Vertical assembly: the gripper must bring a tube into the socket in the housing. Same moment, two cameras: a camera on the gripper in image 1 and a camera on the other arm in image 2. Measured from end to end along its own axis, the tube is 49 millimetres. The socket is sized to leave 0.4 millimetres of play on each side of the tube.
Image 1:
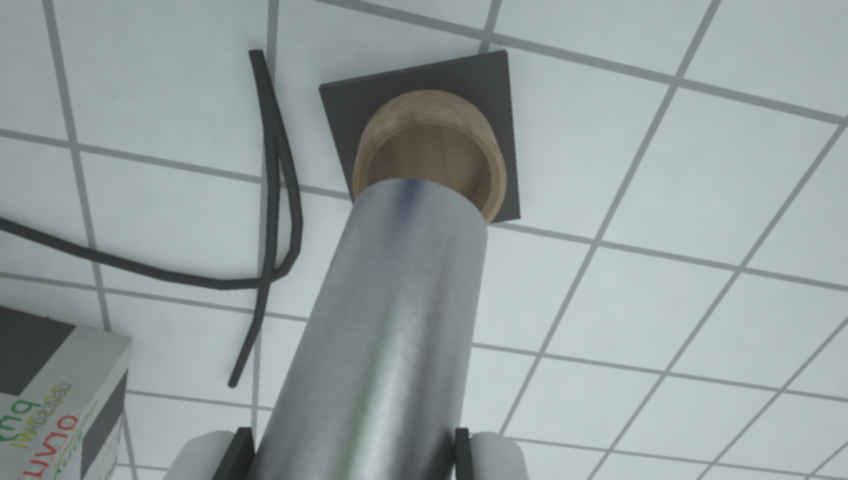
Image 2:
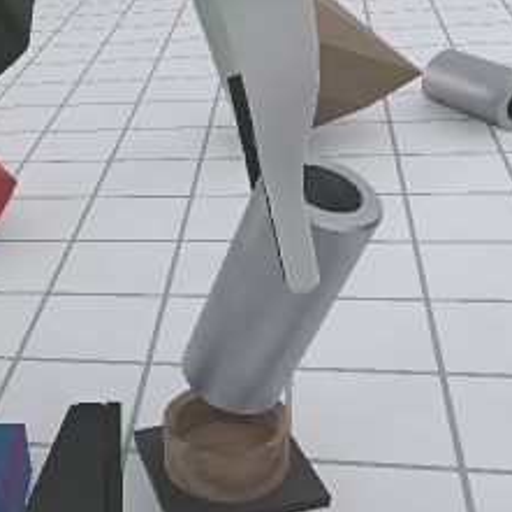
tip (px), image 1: (418, 229)
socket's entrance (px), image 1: (429, 187)
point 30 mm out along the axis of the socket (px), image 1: (435, 290)
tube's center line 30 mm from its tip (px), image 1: (371, 406)
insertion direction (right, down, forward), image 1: [-0.02, -0.55, 0.83]
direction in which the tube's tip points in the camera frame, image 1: [0.19, -0.77, 0.61]
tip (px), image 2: (231, 374)
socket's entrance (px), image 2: (225, 416)
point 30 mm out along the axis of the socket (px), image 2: (226, 301)
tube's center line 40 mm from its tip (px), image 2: (304, 227)
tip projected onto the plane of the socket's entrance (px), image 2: (231, 422)
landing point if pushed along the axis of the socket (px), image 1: (418, 192)

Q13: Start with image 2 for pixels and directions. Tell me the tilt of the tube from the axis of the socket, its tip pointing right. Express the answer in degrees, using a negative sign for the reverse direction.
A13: -19

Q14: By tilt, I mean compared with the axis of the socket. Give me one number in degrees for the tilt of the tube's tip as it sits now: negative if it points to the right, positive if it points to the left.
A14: +19°

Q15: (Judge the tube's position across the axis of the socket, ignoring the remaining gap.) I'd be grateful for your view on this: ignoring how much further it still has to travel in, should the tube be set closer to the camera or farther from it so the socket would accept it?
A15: farther

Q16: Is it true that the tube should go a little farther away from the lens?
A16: Yes

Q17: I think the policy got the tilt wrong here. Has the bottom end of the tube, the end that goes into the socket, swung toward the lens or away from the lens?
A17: away

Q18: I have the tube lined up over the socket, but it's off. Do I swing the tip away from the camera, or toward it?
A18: Toward the camera.

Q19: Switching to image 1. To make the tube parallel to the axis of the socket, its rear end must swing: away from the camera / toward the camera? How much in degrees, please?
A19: toward, 18°

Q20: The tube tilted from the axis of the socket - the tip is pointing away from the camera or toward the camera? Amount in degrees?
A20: toward, 18°
